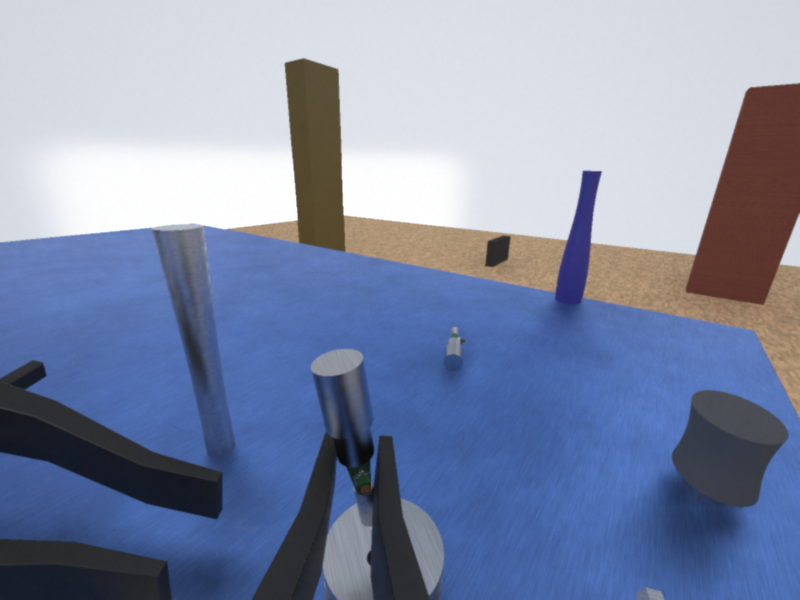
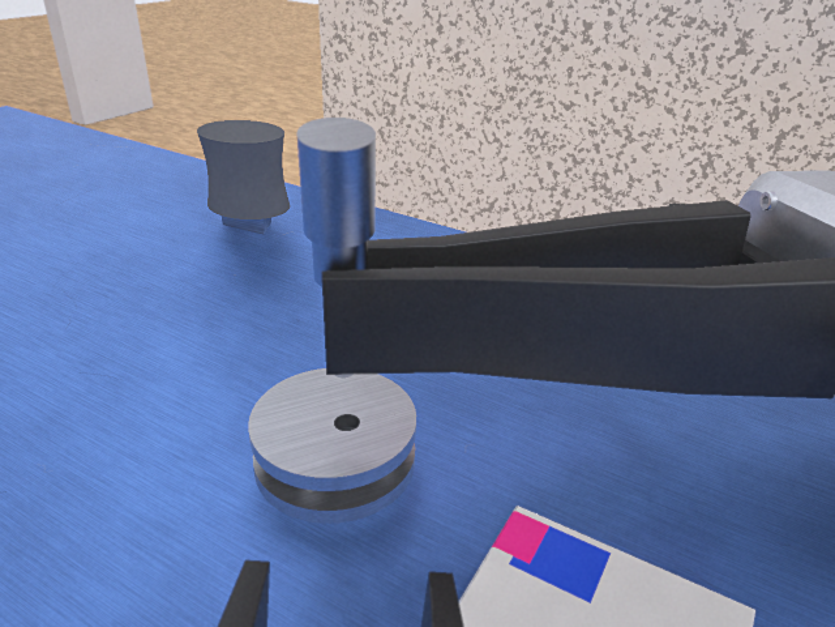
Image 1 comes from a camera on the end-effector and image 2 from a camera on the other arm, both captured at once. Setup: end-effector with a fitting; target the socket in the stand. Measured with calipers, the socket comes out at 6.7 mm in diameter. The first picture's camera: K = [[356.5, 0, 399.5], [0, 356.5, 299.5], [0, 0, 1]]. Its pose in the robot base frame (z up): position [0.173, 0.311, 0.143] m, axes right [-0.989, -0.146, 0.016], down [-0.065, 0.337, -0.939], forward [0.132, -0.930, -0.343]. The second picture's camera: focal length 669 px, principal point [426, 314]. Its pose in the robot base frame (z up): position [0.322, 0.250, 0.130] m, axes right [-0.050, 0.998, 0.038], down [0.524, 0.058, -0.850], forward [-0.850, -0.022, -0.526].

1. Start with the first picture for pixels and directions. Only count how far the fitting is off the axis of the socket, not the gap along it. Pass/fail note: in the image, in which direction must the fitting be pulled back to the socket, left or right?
Right
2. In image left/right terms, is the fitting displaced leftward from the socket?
Yes
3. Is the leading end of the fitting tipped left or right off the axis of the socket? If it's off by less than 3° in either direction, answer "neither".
right
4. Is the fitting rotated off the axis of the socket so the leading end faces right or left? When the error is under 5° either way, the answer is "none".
right
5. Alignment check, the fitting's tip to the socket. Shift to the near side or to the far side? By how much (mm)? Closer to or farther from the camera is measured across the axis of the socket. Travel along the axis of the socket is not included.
near side, 0.4 mm
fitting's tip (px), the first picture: [369, 518]
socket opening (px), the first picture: [376, 557]
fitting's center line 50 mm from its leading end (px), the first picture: [343, 391]
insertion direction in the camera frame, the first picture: [-0.02, 0.94, 0.34]
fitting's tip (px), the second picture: [343, 369]
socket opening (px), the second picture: [346, 422]
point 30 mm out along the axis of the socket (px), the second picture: [343, 323]
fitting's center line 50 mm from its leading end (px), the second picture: [338, 181]
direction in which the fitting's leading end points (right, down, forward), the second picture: [-0.06, 0.77, 0.63]
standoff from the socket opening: 18.4 mm
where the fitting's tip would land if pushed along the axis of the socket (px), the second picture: [345, 427]
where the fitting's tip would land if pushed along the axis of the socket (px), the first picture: [370, 556]
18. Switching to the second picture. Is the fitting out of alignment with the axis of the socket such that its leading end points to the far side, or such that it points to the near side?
far side
